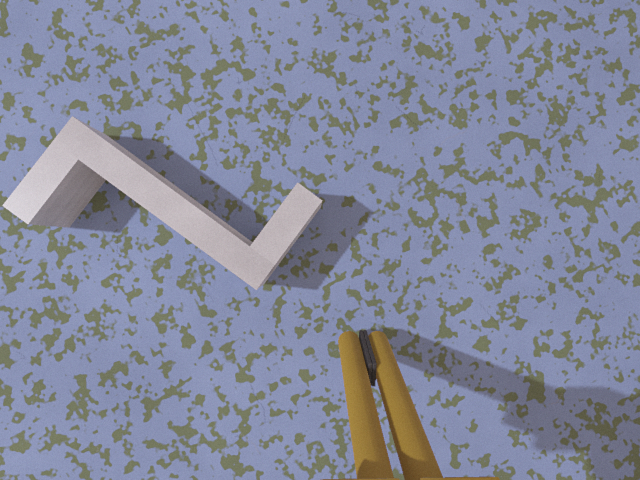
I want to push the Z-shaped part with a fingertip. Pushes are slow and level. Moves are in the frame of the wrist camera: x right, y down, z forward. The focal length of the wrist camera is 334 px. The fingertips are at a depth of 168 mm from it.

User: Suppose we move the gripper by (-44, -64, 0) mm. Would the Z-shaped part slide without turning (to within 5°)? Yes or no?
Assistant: No

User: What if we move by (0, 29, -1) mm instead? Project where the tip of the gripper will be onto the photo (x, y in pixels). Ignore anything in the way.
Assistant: (362, 399)
